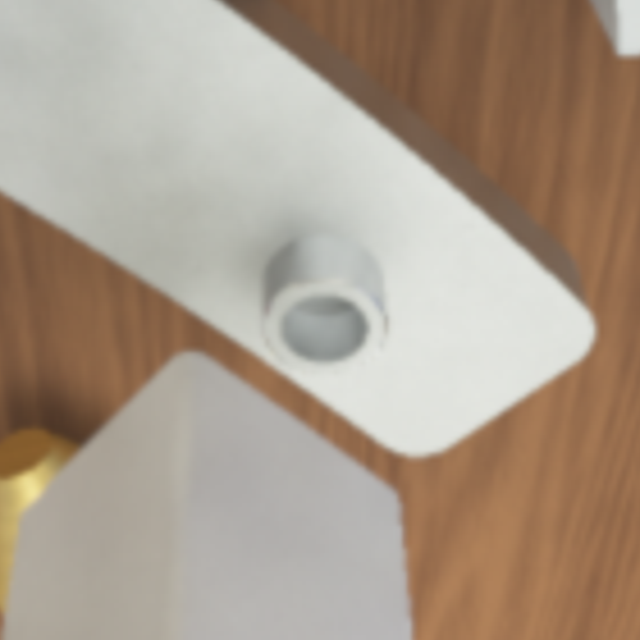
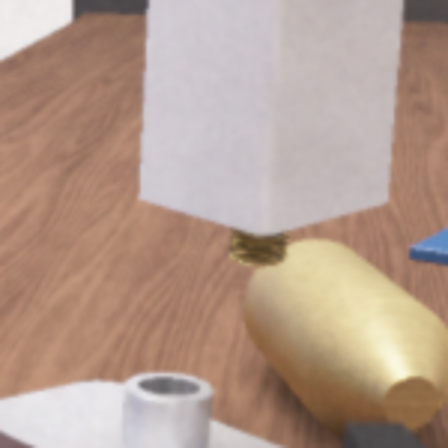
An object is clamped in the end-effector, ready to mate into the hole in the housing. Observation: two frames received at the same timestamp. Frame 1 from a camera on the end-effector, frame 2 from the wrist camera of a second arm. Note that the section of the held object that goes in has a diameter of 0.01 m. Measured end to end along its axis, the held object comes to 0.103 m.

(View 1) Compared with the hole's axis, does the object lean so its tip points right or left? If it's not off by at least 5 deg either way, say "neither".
neither

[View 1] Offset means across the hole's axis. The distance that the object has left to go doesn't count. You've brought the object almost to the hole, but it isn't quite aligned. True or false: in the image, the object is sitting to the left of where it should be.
True

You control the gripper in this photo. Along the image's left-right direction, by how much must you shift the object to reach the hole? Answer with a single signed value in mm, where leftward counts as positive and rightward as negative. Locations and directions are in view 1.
-13 mm

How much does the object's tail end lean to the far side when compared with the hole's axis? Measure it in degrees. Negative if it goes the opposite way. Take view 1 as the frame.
-5

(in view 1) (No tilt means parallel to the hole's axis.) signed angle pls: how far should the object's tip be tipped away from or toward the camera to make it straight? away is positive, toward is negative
-5°

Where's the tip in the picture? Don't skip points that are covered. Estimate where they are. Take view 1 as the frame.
(208, 449)

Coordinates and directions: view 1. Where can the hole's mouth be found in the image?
(325, 329)

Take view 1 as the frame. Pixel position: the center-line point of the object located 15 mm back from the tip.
(206, 537)

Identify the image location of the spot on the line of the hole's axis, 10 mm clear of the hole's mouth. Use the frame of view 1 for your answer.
(326, 378)

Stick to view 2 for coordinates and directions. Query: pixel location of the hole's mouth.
(168, 386)

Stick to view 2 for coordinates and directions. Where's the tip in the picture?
(257, 258)

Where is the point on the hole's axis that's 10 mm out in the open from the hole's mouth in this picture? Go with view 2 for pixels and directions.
(172, 332)

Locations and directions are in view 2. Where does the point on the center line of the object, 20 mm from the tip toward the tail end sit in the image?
(264, 142)

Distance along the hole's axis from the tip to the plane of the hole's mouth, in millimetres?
25 mm

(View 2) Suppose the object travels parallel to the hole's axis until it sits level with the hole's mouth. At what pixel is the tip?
(245, 395)

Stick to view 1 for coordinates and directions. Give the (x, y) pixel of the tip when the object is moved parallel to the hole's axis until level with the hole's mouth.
(217, 319)
